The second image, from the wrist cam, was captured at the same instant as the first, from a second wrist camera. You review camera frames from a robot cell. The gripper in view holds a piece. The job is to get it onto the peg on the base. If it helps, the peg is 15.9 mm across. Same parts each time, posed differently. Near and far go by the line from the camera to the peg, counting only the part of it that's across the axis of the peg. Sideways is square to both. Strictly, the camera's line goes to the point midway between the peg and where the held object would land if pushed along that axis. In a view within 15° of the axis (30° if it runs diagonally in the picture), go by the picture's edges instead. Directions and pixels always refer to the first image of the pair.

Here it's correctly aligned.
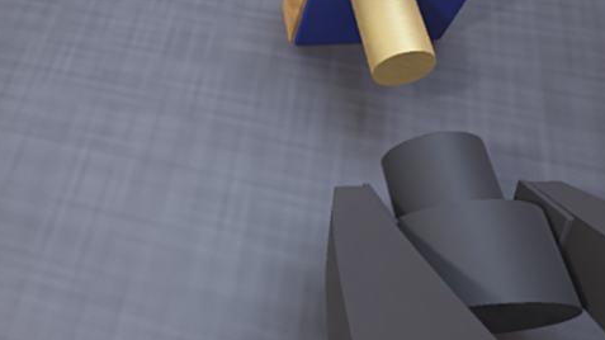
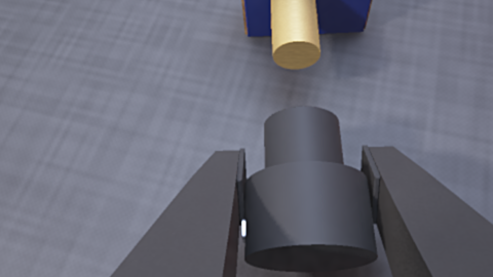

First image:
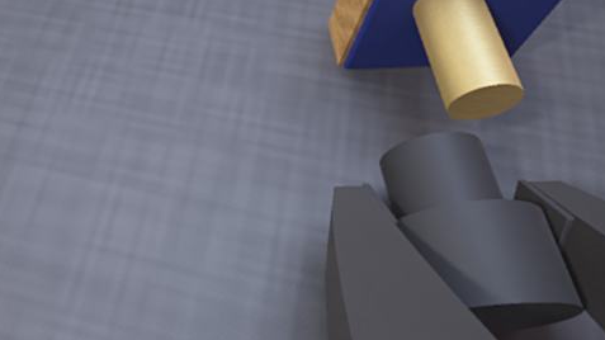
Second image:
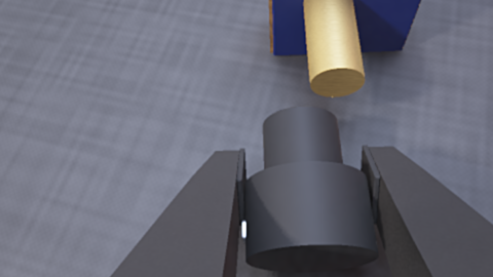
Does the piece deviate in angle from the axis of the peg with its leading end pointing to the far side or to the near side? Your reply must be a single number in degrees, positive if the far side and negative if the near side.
-0.6
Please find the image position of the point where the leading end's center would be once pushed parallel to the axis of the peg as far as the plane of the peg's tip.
(419, 125)

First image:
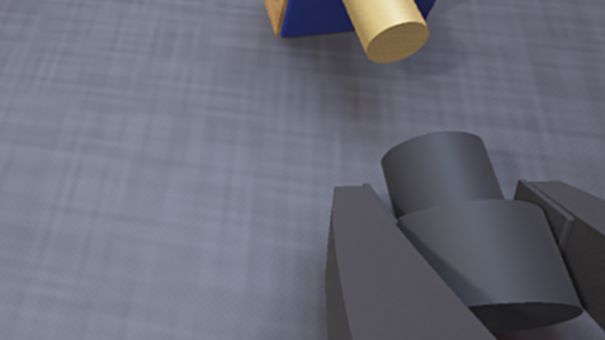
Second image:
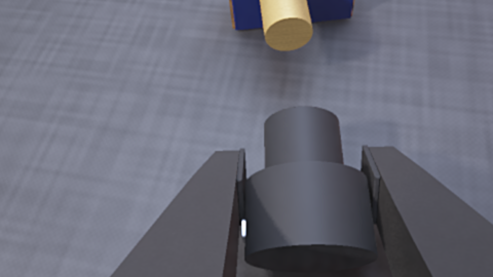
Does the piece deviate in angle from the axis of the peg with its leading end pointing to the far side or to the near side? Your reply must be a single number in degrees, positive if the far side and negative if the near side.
-0.8
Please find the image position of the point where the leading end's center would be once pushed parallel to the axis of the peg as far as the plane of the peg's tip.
(387, 61)

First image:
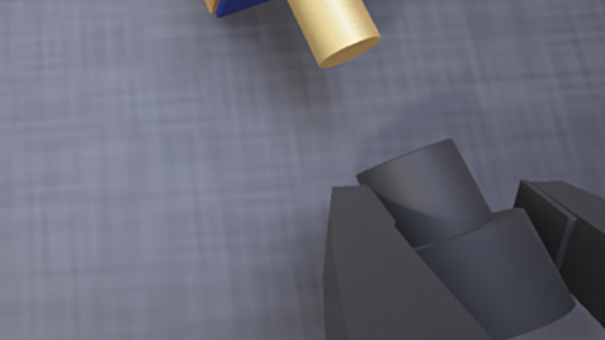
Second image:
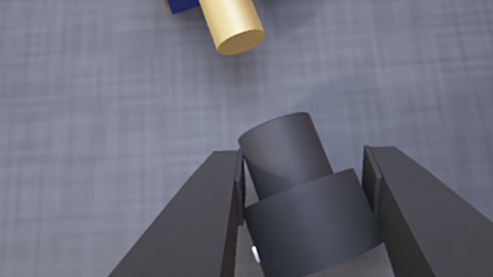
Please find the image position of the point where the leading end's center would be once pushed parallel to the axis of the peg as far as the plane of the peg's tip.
(349, 52)

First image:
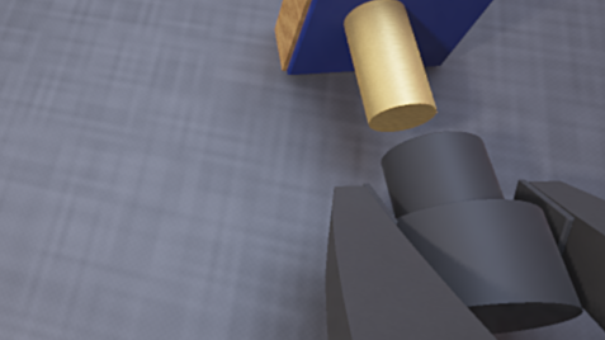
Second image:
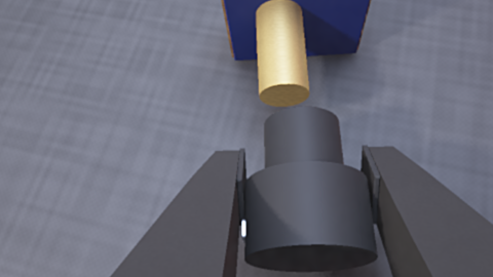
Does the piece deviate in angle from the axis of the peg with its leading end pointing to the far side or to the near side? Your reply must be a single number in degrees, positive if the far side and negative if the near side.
+4.1
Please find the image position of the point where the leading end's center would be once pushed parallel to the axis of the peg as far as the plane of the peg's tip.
(419, 117)
